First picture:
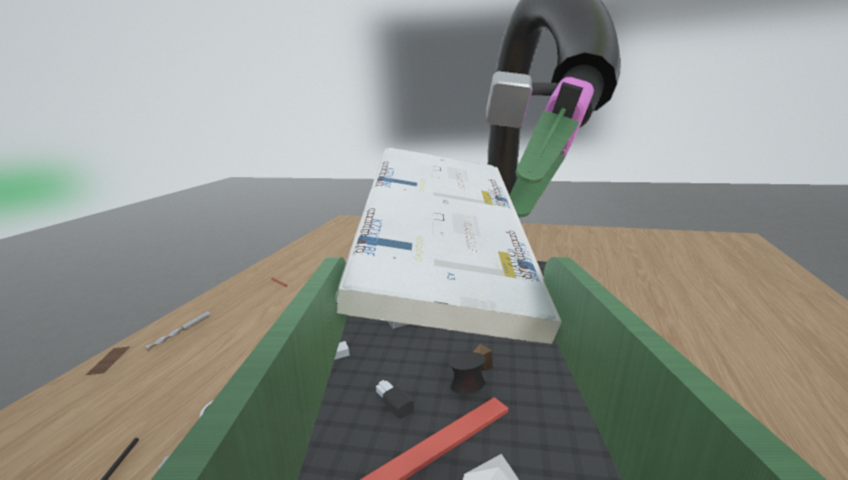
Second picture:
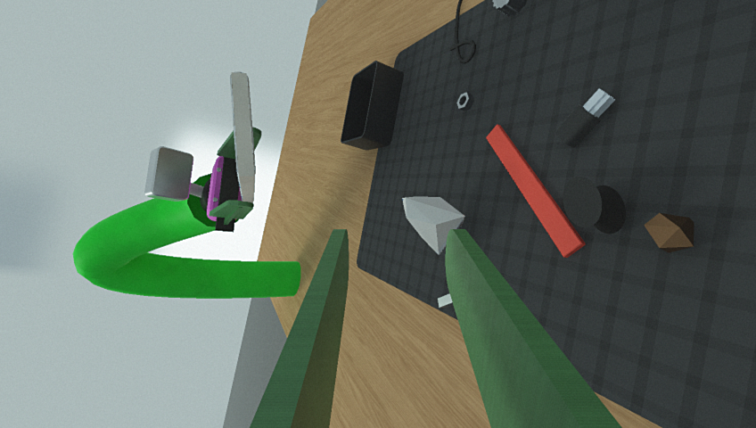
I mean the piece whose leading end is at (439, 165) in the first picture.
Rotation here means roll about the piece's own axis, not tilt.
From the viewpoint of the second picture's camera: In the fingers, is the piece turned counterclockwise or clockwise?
Counterclockwise
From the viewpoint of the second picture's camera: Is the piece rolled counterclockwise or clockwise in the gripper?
Counterclockwise
